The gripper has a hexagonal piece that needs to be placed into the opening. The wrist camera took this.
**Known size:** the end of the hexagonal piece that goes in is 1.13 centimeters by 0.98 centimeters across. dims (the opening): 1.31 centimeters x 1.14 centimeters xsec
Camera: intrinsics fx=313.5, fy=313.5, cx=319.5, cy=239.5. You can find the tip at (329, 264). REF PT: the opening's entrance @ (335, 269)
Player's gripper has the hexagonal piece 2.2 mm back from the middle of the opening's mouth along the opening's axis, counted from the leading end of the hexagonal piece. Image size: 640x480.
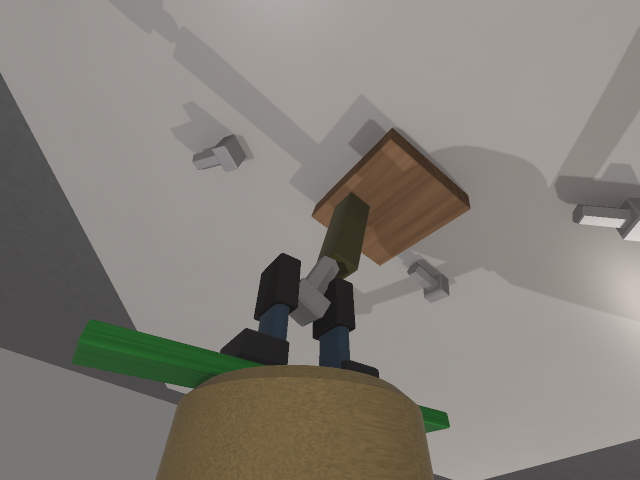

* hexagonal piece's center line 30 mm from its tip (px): (299, 308)
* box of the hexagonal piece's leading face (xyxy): [320, 256, 338, 271]
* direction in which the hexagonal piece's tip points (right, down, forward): [0.44, -0.57, 0.69]
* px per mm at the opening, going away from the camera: 1.3
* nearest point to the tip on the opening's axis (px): (334, 272)
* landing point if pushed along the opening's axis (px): (330, 260)
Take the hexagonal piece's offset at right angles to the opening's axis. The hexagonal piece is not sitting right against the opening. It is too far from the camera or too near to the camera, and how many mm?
Too near to the camera, by 4.8 mm.
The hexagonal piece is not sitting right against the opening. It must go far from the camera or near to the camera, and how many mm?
Far from the camera, by 4.8 mm.
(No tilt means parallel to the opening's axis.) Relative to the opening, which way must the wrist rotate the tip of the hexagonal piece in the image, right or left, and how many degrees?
Left, 13 degrees
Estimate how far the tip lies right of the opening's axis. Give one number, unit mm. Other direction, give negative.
-3.7
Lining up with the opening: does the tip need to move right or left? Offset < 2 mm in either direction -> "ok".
right
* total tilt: 14°
